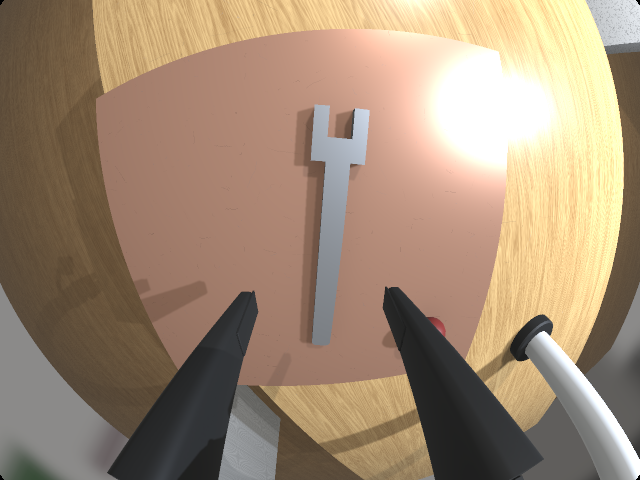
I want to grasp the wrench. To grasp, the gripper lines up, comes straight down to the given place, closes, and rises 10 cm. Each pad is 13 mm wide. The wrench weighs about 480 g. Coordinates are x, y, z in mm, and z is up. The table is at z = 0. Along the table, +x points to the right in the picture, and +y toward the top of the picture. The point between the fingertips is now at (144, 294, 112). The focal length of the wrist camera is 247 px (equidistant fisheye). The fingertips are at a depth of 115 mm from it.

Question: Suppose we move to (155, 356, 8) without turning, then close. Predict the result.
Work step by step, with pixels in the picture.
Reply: Open fingertips: (293, 157) and (369, 156)
Their height above the table: 8 mm
Way in: clear.
The fingers overlap it by 4 mm from their tips.
Width at the pads: 43 mm
Once gripped, the pads press on it head-on.
Weight: about 480 g
Center of mass: (331, 233), 66 mm horizontally from the middle of where it's gripped
That's more twist than the pads can resist.
Answer: It swings in the fingers, since they grip too far from its center of mass.

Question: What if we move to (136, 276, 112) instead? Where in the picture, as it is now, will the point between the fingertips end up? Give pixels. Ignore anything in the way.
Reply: (305, 327)

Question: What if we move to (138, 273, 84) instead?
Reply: (309, 301)
